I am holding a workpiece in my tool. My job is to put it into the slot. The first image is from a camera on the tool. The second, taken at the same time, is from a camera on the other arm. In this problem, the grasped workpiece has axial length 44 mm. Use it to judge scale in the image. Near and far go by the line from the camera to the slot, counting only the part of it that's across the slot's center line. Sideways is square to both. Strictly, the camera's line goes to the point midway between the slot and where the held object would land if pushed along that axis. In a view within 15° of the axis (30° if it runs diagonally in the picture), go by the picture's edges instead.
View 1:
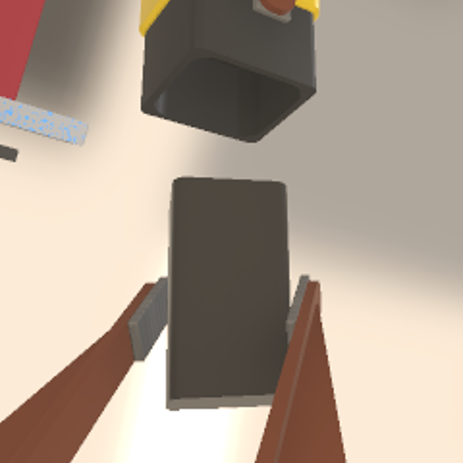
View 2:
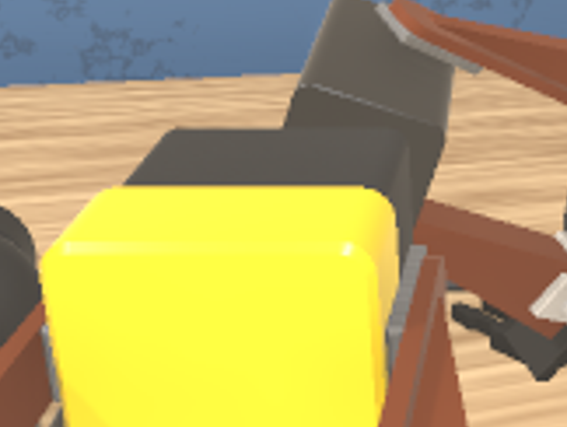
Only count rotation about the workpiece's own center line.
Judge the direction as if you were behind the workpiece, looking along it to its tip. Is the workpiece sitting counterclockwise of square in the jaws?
no

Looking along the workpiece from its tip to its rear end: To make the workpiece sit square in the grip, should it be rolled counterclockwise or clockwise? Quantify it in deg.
19.9 degrees clockwise

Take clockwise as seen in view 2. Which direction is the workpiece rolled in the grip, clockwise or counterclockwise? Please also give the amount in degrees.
19.9 degrees counterclockwise
